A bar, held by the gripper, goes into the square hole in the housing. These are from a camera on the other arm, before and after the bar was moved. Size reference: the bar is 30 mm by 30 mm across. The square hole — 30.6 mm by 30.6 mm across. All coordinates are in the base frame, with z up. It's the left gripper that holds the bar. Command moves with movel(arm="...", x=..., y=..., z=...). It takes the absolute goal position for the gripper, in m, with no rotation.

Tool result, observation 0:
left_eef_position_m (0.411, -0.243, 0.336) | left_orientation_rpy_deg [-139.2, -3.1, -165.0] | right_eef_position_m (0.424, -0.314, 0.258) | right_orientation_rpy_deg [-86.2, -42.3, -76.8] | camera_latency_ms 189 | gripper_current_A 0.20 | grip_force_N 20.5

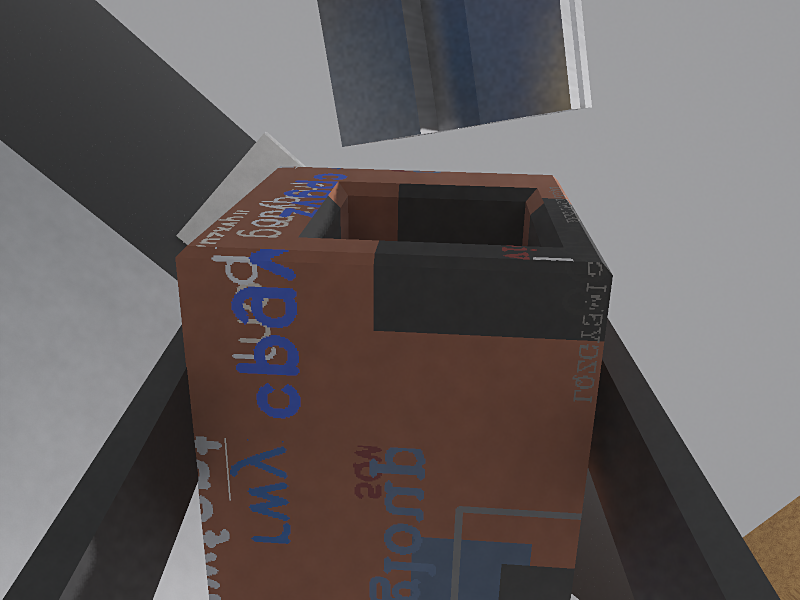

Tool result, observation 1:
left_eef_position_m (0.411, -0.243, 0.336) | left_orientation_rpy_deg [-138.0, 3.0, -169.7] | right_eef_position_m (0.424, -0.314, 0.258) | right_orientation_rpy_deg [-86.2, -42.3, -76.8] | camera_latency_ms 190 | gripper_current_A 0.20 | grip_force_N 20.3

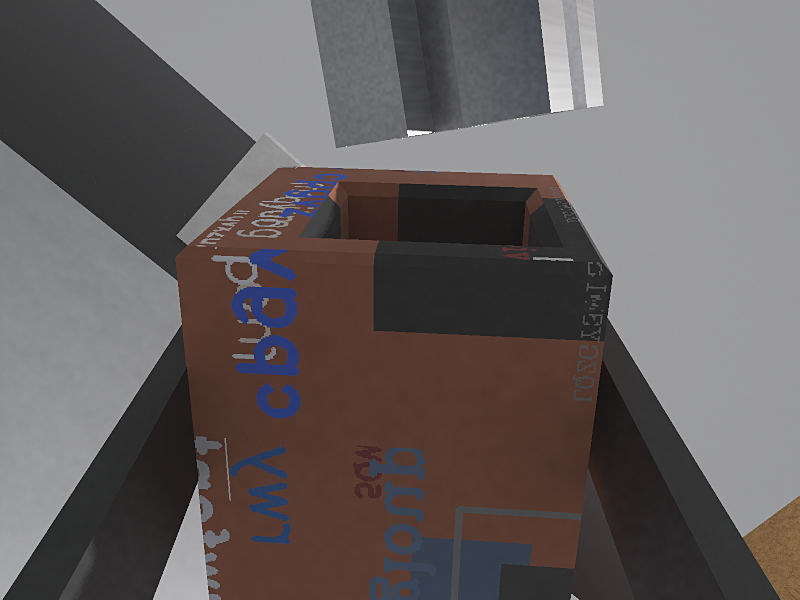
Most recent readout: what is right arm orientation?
[-86.2, -42.3, -76.8]
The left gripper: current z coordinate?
0.336
